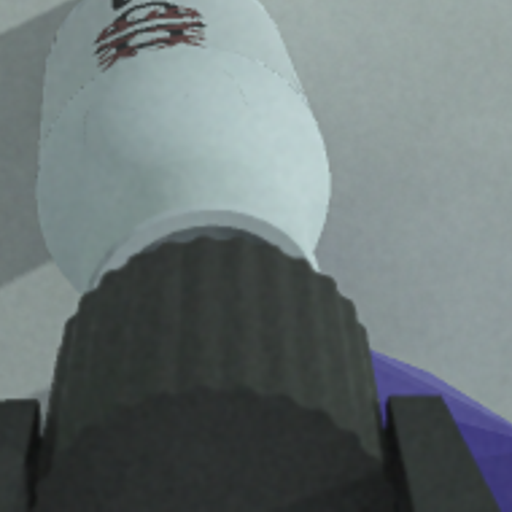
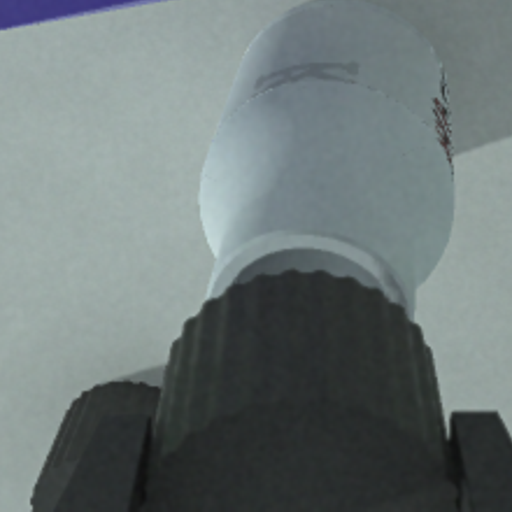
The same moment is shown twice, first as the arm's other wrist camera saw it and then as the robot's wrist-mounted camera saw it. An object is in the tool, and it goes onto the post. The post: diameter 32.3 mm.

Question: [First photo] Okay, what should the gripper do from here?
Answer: Tilt the object's rear end 7° right, pivoting on its leading end. Shift the object 1.0 mm away from the camera. Then slide it straight on.
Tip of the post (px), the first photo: (205, 313)
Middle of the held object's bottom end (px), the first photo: (214, 369)
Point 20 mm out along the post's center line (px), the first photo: (222, 423)
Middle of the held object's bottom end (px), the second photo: (300, 384)
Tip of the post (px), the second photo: (308, 320)
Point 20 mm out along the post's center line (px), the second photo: (293, 424)
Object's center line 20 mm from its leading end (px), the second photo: (300, 503)
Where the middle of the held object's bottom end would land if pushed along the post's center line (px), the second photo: (309, 325)
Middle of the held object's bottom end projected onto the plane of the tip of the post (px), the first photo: (204, 307)
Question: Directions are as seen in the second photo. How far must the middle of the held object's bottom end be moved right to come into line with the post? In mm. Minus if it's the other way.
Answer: -0.2
